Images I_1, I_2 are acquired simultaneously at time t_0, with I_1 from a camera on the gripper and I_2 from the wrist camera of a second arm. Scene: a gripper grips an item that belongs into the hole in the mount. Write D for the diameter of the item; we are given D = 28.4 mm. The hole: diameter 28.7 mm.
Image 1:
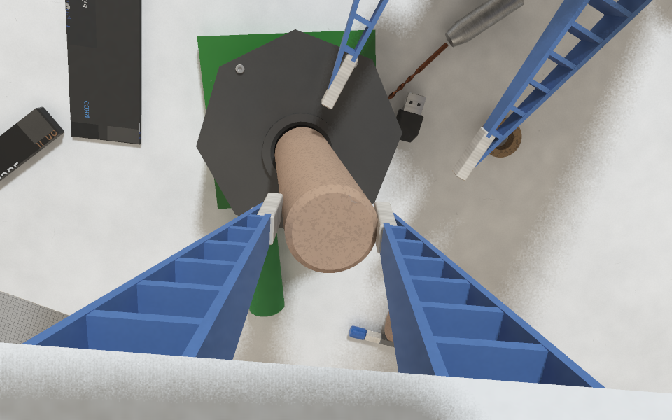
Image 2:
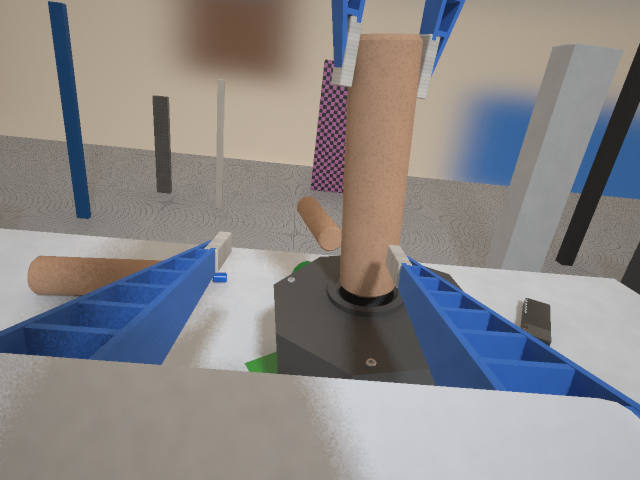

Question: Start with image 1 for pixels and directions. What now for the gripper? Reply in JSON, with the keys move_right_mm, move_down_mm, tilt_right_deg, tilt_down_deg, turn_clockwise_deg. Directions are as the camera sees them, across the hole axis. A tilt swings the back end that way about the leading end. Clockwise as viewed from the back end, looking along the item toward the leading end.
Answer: {"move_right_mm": 0.0, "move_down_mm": 0.0, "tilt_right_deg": 0, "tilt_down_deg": 0, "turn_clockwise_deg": 0}
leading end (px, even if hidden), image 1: (302,153)
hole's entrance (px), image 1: (301,153)
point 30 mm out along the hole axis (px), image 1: (307,166)
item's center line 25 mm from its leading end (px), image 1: (306,164)
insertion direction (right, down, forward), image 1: [-0.14, -0.31, 0.94]
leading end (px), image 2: (366,284)
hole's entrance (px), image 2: (366,288)
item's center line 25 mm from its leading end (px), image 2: (370,241)
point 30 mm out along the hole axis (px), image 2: (370,236)
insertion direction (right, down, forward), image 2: [0.00, 0.89, 0.45]
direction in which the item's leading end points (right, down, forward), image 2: [-0.01, 0.89, 0.45]
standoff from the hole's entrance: 2.6 mm
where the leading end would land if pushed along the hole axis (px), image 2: (366,288)
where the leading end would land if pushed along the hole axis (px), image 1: (301,152)
